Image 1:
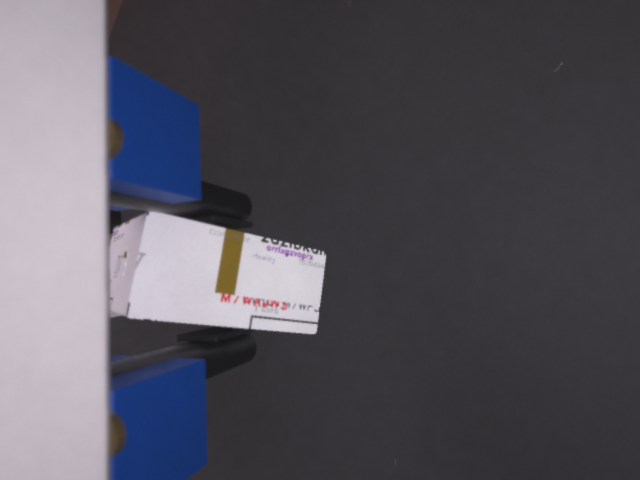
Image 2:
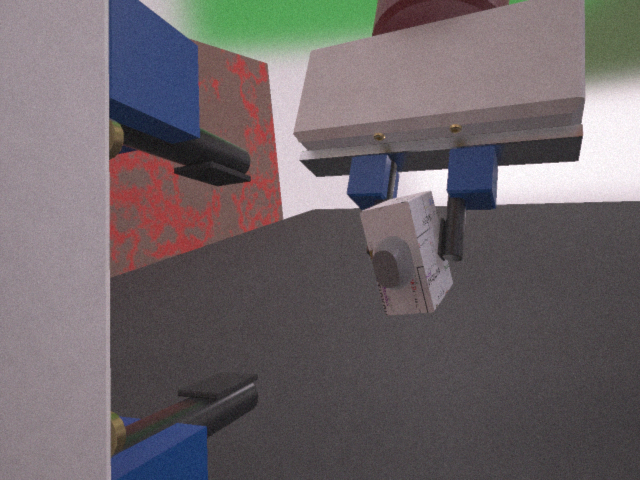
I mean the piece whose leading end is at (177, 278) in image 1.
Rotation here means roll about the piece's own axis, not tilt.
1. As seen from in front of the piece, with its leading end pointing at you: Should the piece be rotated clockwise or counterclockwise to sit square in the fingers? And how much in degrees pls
clockwise, 11 degrees

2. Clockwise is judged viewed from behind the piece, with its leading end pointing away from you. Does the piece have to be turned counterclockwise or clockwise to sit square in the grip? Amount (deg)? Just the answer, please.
counterclockwise, 11 degrees

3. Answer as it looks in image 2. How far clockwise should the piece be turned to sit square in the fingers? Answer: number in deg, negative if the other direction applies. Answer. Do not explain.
11

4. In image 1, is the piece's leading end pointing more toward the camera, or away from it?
away
